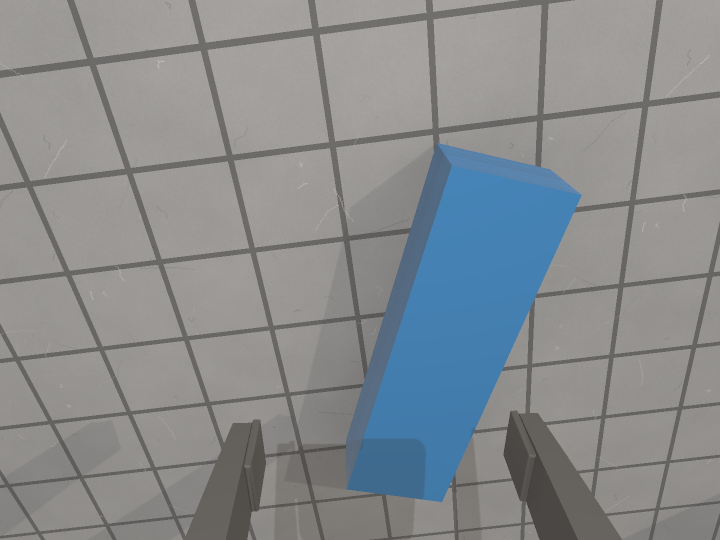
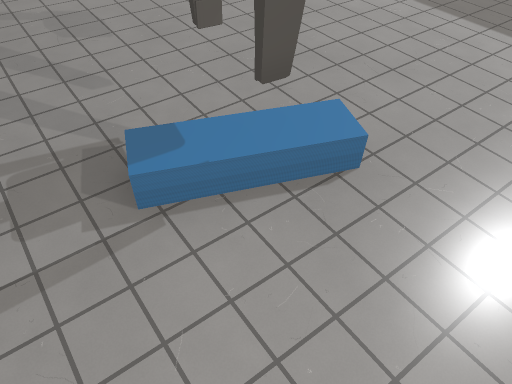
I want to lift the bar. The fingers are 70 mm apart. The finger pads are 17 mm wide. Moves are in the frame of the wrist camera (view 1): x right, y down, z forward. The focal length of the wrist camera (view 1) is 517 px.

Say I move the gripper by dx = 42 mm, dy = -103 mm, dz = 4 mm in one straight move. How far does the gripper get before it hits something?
All the way

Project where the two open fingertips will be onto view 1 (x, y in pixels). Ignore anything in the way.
[409, 85] and [644, 81]

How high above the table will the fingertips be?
18 mm
